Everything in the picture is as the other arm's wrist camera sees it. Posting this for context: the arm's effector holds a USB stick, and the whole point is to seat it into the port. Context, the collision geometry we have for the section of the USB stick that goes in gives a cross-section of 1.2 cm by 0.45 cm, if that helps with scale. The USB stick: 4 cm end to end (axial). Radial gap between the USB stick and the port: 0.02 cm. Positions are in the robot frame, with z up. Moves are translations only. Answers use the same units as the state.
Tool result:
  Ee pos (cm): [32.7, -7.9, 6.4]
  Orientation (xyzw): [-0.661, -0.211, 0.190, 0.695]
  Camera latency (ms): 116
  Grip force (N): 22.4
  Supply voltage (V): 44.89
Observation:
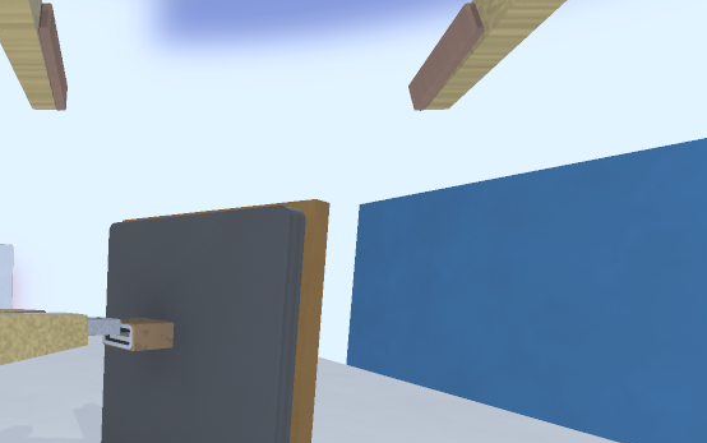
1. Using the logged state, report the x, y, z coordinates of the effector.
[32.7, -7.9, 6.4]
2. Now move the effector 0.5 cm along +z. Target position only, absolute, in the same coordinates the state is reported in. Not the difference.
[32.7, -7.9, 6.9]
